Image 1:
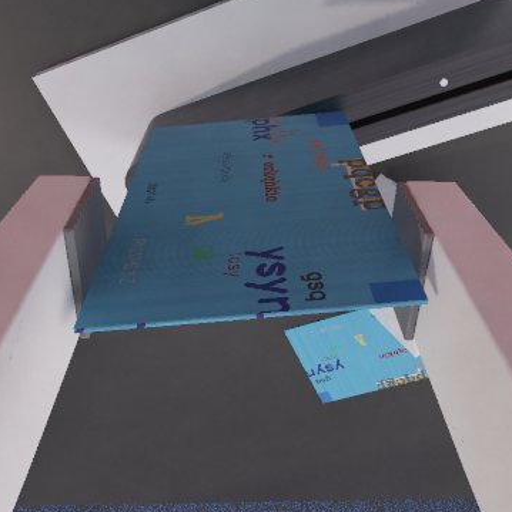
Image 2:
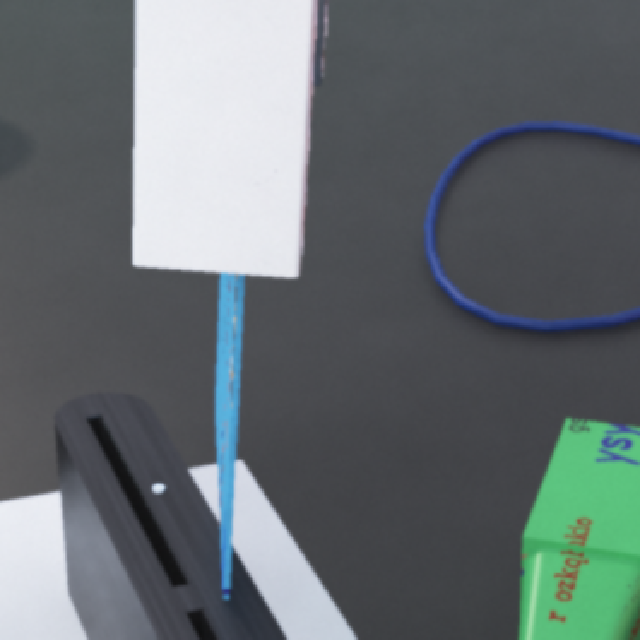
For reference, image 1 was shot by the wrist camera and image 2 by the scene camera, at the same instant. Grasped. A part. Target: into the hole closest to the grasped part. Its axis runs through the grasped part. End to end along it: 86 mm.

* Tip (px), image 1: (247, 120)
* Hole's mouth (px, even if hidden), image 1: (238, 163)
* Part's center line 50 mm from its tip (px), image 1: (248, 204)
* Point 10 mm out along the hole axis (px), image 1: (236, 180)
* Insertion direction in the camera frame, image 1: [0.03, -0.54, 0.84]
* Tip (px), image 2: (221, 496)
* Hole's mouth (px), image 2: (133, 494)
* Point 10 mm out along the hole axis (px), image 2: (130, 440)
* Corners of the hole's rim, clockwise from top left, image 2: (87, 417), (100, 415), (188, 583), (173, 586)
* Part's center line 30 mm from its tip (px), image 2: (228, 334)
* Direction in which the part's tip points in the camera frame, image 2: [0.00, 0.89, 0.45]
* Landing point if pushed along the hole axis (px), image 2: (222, 505)
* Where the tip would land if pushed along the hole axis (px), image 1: (247, 118)
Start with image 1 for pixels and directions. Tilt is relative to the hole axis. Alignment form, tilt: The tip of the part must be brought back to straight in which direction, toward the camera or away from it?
The tip must be brought back 4° toward the camera.
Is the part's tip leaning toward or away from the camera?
It's leaning away from the camera.
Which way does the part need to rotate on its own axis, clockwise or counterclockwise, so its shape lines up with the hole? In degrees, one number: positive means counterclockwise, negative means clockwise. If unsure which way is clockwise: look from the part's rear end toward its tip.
16
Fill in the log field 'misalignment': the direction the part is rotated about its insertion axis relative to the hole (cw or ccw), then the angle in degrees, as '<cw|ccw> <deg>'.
cw 16
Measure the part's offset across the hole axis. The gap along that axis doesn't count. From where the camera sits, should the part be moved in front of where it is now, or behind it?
behind
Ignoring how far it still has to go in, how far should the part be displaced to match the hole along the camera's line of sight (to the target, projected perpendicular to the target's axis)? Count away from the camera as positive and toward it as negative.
+14.9 mm
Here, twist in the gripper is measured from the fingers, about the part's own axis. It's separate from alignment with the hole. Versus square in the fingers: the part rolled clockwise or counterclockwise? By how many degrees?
Counterclockwise, 7°
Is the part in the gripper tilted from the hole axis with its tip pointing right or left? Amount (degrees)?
Left, 2°
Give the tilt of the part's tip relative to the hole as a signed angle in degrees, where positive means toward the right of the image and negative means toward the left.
-2°
